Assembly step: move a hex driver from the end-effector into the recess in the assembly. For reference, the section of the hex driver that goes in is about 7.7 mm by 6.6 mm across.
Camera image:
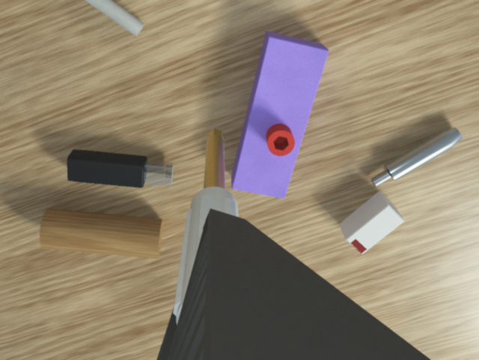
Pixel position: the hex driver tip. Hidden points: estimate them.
x=215, y=136
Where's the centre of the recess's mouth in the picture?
x=281, y=143
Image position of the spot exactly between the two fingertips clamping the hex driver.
x=210, y=258
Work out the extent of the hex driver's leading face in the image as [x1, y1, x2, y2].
[208, 129, 222, 142]
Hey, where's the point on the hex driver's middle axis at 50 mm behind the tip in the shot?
x=214, y=176
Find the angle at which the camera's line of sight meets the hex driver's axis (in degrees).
17°
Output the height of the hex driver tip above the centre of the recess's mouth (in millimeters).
11.8 mm
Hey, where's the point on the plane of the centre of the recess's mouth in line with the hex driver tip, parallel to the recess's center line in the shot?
x=215, y=127
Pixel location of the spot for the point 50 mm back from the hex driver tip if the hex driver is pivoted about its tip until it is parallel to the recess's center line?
x=213, y=183
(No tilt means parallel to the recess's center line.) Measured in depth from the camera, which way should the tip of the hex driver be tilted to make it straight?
Toward the camera
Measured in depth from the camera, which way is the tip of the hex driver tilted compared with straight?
Away from the camera
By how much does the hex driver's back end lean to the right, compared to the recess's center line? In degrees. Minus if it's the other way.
+1
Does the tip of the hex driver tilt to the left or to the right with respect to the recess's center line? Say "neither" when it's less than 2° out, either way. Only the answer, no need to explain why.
neither
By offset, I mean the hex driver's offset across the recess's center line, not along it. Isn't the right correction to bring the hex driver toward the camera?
No
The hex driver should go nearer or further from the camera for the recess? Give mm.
Further, 12.7 mm.
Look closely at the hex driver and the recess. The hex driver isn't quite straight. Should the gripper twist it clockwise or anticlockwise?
anticlockwise
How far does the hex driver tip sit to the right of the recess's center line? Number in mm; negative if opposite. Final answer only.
-30.5
